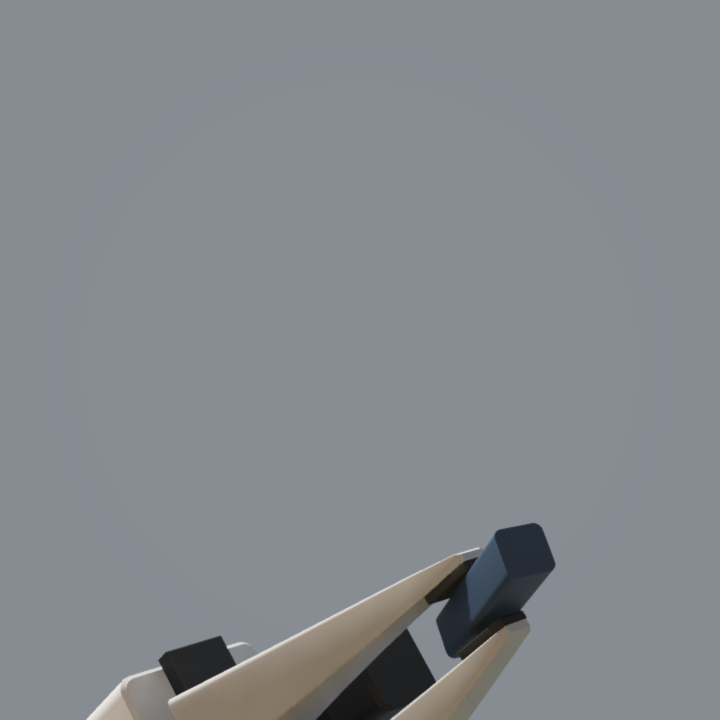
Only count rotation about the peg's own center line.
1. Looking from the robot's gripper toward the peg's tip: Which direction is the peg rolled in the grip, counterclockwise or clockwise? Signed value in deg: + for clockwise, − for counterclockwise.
-14
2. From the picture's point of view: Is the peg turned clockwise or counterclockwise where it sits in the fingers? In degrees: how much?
Clockwise, 14°
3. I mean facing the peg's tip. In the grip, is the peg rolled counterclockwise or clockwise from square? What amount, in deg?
Clockwise, 14°
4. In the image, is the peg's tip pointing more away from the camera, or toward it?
Toward
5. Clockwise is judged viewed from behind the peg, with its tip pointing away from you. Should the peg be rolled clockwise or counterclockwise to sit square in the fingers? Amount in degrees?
Clockwise, 14°
